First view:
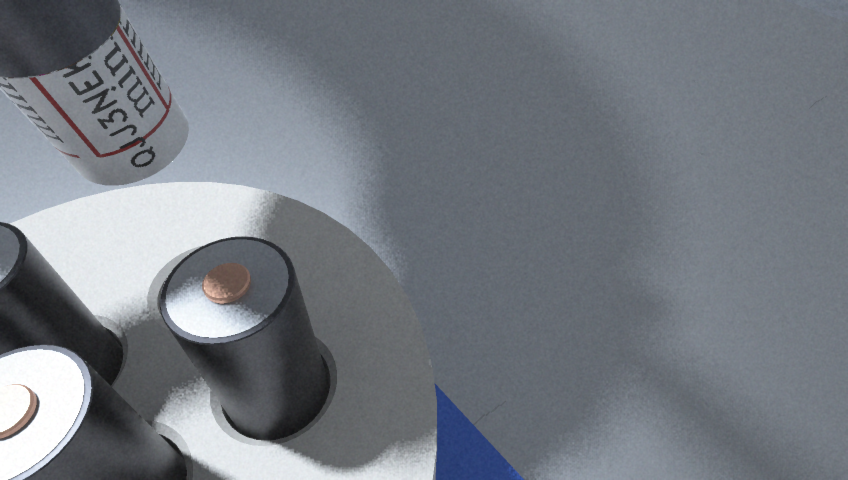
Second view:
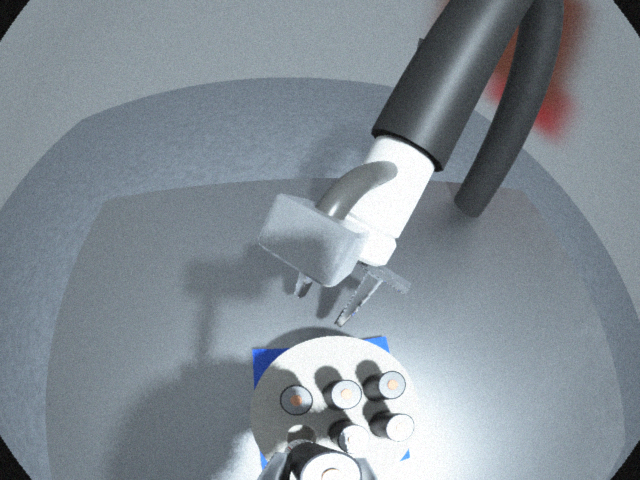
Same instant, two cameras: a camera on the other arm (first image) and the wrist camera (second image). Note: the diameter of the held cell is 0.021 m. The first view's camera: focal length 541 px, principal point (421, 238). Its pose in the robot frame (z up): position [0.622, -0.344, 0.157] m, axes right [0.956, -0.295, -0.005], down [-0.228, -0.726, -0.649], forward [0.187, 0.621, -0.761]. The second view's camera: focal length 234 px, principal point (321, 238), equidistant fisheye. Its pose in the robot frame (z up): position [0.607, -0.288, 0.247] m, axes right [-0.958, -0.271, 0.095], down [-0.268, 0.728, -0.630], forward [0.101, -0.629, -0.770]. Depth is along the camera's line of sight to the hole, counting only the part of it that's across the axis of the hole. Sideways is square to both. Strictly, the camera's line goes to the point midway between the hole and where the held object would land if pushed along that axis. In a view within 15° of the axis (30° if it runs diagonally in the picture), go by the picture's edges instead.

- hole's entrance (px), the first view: (204, 285)
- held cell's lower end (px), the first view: (132, 141)
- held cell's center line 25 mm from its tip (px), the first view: (45, 24)
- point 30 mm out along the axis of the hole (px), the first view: (156, 195)
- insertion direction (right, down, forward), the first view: [0.01, 0.65, 0.76]
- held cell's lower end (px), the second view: (301, 454)
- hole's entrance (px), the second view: (301, 438)
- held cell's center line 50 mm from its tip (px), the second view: (319, 468)
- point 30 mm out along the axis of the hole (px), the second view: (302, 445)
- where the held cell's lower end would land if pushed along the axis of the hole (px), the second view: (300, 443)
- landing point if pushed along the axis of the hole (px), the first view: (201, 272)
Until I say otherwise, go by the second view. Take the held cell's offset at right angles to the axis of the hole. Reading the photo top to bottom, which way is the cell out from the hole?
Toward the bottom
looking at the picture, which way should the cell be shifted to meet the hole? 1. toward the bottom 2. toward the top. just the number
2
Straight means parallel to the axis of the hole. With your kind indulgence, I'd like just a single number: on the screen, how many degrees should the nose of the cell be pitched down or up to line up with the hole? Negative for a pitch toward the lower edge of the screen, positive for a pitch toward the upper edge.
+6°
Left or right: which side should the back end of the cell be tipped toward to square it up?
Left
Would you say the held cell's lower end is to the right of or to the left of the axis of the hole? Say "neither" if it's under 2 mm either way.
neither
